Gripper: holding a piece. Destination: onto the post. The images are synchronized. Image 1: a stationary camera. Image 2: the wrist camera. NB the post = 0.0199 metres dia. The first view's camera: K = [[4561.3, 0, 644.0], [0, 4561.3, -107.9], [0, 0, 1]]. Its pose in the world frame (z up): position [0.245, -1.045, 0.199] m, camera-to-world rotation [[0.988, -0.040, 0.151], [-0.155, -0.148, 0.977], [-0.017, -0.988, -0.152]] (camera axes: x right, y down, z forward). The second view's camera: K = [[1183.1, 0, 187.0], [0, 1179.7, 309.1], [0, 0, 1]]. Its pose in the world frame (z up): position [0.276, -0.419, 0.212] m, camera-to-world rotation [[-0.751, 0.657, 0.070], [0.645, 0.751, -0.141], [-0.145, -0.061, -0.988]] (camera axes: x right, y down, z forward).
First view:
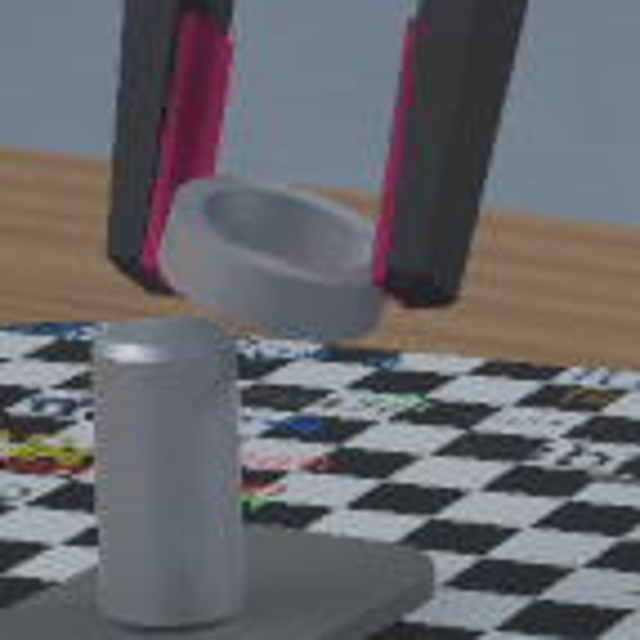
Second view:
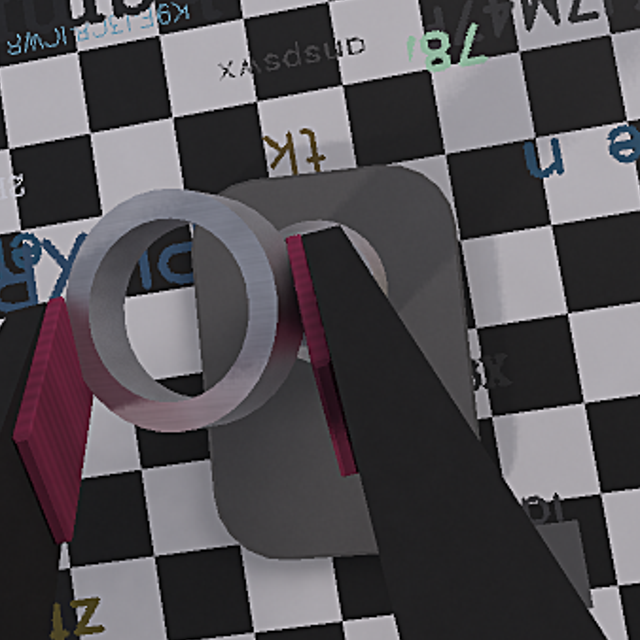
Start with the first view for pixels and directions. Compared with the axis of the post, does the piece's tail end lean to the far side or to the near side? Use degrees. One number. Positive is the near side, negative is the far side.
10.3
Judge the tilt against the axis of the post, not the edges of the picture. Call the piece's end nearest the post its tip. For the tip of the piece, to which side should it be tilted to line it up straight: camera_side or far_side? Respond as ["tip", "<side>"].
["tip", "camera_side"]
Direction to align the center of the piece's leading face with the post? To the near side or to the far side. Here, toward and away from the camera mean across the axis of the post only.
far side
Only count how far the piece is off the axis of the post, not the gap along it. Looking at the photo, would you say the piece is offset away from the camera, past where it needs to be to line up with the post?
No
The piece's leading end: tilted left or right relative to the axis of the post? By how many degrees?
17.9 degrees left
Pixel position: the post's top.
(163, 331)
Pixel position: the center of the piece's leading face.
(268, 288)
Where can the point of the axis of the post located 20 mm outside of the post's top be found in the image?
(158, 188)
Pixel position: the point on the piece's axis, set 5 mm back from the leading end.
(278, 256)
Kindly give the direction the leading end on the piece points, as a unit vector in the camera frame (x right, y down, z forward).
[-0.31, 0.91, 0.28]
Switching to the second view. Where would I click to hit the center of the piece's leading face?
(199, 310)
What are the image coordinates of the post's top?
(315, 288)
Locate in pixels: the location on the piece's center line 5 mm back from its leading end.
(181, 310)
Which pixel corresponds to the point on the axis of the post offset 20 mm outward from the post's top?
(309, 276)
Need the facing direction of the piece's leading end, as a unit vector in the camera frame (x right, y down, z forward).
[0.48, 0.00, 0.88]
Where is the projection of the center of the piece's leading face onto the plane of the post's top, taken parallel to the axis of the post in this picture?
(205, 313)
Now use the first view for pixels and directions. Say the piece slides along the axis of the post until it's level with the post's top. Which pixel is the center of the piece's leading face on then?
(269, 339)
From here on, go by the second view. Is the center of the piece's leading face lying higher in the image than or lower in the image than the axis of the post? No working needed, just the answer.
lower
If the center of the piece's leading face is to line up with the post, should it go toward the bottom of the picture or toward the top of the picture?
up
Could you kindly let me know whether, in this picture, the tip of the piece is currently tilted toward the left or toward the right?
The tip is tilted toward the right.
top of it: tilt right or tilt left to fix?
right
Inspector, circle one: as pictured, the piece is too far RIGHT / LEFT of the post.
Left
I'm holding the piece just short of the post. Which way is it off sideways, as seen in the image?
Left.
